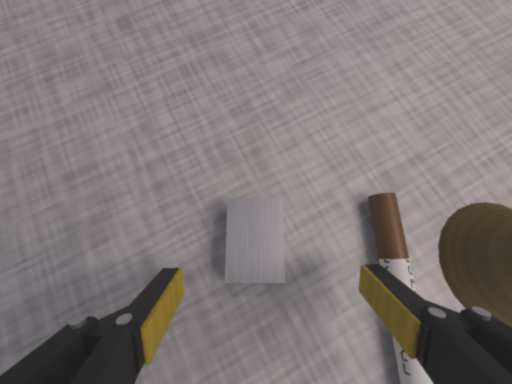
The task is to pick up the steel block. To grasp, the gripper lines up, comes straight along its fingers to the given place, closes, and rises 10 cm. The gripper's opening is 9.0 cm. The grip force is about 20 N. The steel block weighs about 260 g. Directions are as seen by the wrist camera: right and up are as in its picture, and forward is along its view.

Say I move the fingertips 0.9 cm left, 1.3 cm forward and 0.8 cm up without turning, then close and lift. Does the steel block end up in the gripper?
Yes

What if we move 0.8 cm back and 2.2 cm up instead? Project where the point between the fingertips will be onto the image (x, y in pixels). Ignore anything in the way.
(273, 239)

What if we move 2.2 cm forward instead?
(269, 264)
